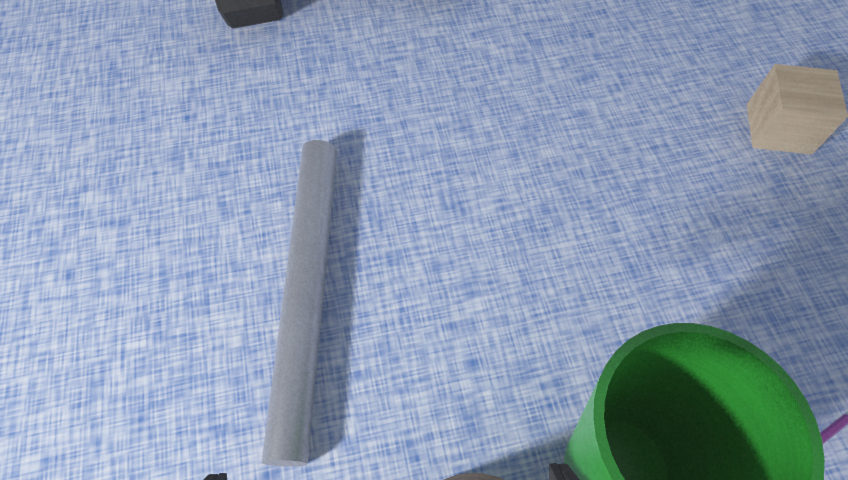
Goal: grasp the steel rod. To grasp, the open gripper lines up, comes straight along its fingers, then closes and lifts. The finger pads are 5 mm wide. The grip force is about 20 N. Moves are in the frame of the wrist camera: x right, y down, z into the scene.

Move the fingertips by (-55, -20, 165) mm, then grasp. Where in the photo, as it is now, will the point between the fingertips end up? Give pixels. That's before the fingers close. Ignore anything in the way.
(305, 314)

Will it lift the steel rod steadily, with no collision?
Yes.

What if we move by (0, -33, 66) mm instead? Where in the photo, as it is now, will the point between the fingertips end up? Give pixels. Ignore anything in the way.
(399, 313)
